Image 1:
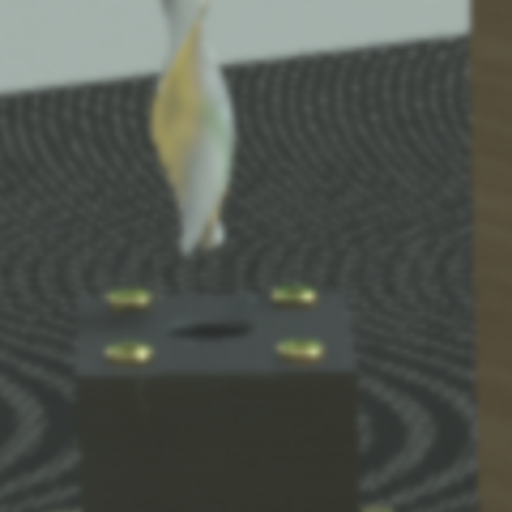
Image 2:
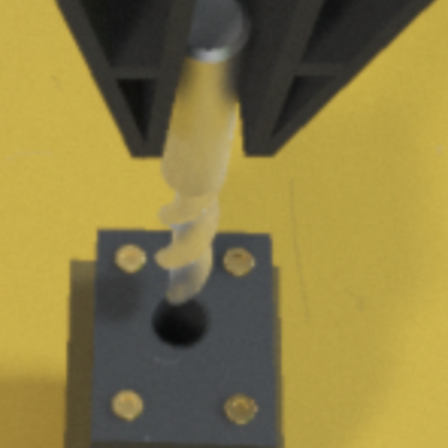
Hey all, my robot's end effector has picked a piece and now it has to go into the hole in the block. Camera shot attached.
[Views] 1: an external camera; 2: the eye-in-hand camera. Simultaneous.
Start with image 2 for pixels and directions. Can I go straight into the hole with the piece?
Not yet. Swing the piece's top 6° away from the camera, pivoting on its lower end. Move the piece 1 mm right and 3 mm towards the camera. Then slide it straight in.
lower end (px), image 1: (201, 241)
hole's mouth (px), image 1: (207, 327)
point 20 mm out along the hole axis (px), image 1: (200, 137)
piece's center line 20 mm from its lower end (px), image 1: (187, 55)
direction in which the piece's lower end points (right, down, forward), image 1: [0.00, 0.89, 0.45]
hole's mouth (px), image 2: (179, 319)
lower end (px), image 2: (181, 280)
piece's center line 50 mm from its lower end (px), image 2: (192, 172)
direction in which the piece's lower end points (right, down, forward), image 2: [0.07, 0.32, 0.94]
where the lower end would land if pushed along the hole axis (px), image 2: (177, 299)
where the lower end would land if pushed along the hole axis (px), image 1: (204, 320)
